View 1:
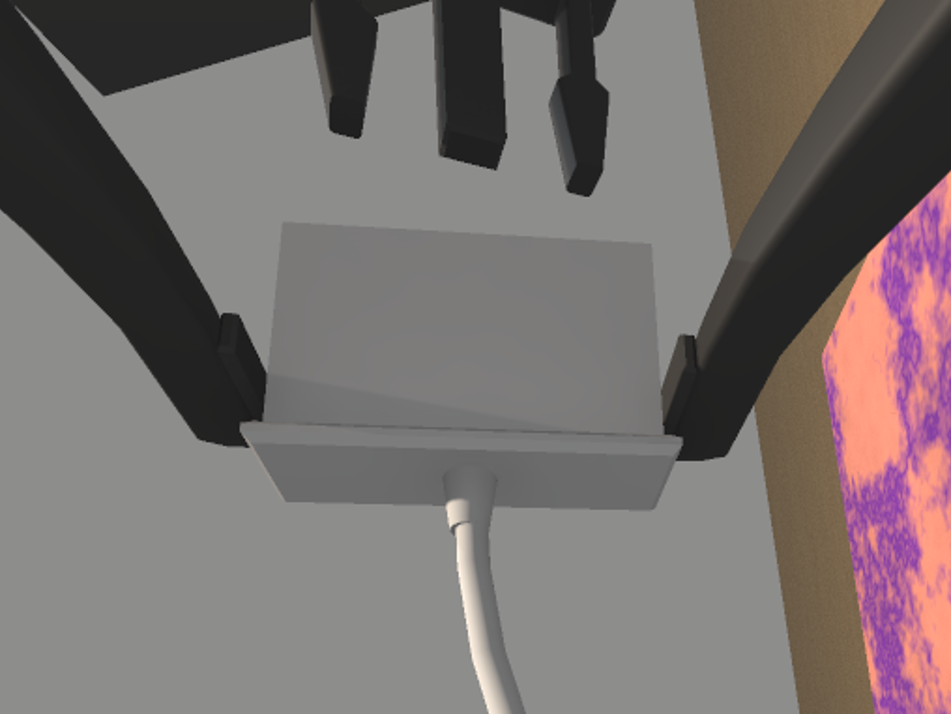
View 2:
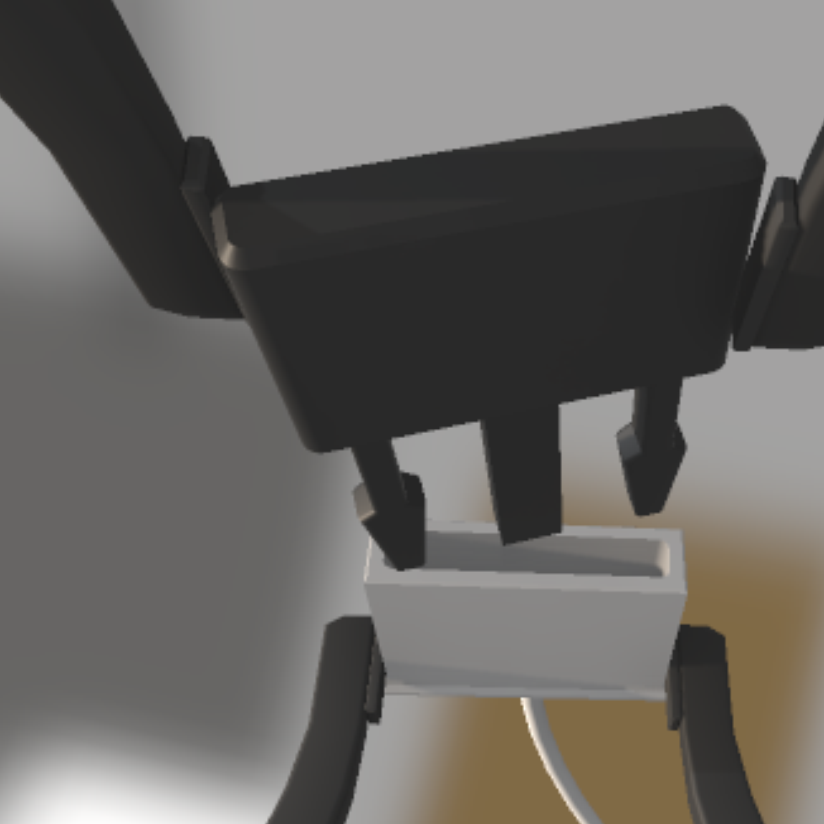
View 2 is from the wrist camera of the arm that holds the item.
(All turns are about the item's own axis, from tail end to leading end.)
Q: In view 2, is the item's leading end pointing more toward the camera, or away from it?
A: Away

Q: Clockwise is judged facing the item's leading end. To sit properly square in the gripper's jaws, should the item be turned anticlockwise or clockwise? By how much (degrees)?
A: 15 degrees anticlockwise
